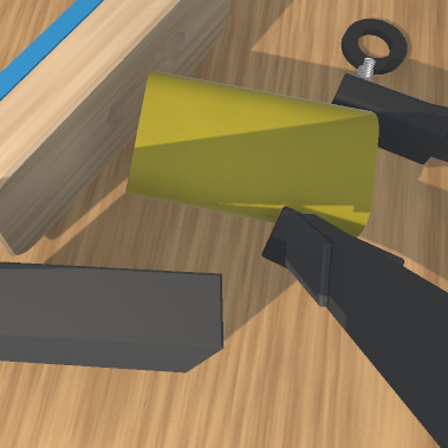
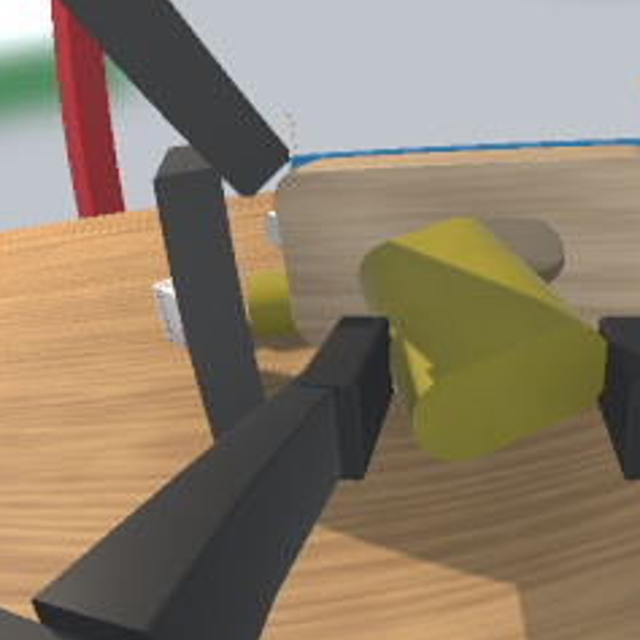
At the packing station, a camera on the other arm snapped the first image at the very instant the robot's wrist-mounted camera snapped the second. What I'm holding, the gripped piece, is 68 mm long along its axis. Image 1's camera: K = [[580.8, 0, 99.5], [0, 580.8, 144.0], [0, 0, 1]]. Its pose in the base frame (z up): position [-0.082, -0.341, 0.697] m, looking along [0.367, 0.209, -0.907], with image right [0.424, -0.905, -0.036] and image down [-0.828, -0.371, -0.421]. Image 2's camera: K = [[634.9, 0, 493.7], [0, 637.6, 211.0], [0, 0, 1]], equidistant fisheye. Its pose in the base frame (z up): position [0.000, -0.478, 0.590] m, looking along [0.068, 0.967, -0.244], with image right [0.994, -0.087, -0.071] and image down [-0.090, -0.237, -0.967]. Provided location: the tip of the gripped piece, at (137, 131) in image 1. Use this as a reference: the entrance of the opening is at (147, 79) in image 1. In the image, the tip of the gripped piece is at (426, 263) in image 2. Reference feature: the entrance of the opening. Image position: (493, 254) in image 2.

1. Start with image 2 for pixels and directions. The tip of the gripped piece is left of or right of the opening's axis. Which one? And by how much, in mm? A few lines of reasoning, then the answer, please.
Tip at (426, 263), opening at (493, 254)
Gap along the axis ≈ 9.5 mm
Pushed straight in, it lands at (435, 252)
Its miss has a component of 58.0 px left
Scale that way ≈ 3.43 px/mm
Offset = 58.0 / 3.43 = 16.9 mm
Answer: left, 16.9 mm
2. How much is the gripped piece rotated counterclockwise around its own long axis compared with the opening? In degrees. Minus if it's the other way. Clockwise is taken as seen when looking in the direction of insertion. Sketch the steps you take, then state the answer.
Across its tip, its midline runs from (360, 288) to (491, 239)
Matched to the opening, that would run from (357, 276) to (493, 251)
So it's rolled about 11° counterclockwise
Answer: 11
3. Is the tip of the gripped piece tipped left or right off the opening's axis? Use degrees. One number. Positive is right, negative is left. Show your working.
Tip at (426, 263)
50 mm back along its center line: (483, 349)
If it were straight, that would be at (360, 344)
The difference has a component of 115.7 px right
At about 4.74 px/mm, that's 115.7 / 4.74 = 24.4 mm
Its tail end leans asin(24.4 / 50) = 29° that way, so its tip points left
Answer: -29
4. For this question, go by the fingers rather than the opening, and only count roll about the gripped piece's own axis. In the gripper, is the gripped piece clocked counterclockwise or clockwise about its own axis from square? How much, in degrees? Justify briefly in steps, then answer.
Across its tip, its midline runs from (360, 288) to (491, 239)
Square in the fingers, that would run from (356, 271) to (493, 255)
So it's rolled about 15° counterclockwise
Answer: counterclockwise, 15°
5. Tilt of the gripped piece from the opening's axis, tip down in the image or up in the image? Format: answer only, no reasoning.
up
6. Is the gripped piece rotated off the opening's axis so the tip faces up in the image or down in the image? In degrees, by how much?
up, 2°
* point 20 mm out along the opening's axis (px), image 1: (197, 113)
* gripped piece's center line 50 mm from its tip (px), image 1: (299, 162)
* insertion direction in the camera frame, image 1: [-0.76, -0.58, 0.30]
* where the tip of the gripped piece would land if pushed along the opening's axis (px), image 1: (113, 114)
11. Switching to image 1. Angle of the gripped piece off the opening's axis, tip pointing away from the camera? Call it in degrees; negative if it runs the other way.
-17
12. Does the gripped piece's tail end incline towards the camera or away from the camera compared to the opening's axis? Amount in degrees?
away, 17°
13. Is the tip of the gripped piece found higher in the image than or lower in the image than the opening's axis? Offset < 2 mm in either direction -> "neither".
lower
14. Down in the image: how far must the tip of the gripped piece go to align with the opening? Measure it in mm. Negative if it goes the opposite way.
-15.1
